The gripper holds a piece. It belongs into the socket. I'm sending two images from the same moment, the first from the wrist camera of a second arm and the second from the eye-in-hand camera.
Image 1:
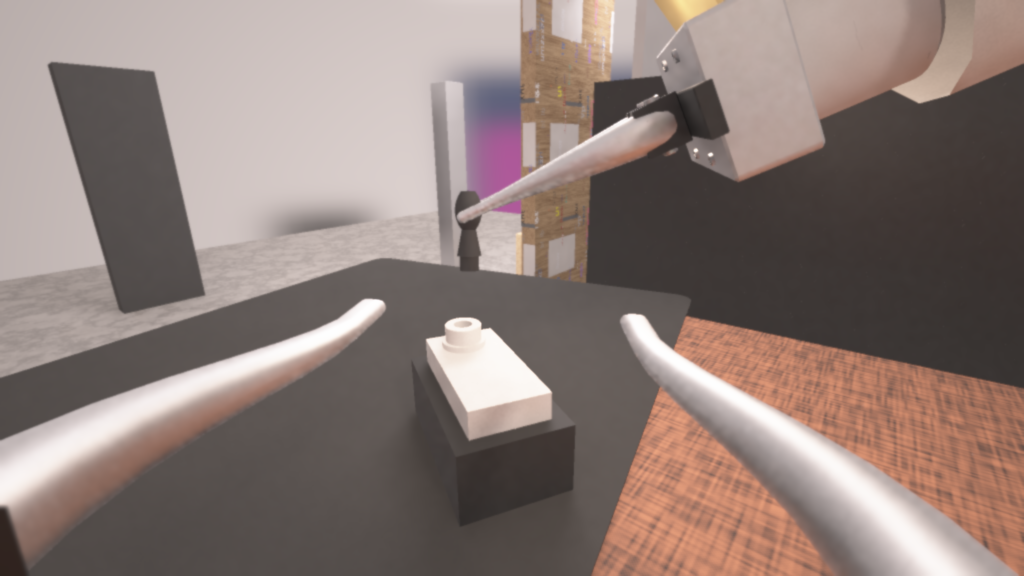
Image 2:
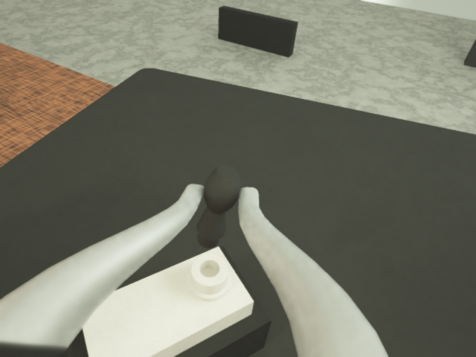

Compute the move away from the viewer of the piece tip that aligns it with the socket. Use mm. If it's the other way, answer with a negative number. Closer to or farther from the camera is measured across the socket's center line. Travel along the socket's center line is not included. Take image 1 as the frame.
1.9
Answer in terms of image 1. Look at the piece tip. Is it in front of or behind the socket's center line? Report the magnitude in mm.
1.9 mm in front
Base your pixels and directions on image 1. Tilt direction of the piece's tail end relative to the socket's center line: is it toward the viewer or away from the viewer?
Away
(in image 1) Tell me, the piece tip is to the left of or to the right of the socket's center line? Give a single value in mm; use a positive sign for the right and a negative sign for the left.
4.6
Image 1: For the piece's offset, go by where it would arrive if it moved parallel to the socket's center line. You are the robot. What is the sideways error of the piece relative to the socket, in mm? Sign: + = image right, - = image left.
+4.6 mm
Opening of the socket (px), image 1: (462, 324)
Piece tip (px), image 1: (469, 270)
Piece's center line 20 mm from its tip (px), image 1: (468, 231)
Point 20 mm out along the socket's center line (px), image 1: (461, 288)
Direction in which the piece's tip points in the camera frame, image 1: [0.01, 0.99, 0.14]
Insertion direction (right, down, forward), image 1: [0.01, 0.95, 0.30]
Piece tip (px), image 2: (207, 239)
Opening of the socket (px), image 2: (209, 268)
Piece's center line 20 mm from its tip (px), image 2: (216, 208)
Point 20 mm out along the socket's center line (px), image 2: (210, 244)
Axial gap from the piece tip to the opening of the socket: 29.8 mm
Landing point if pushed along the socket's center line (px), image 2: (207, 277)
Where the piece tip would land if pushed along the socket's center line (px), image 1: (471, 325)
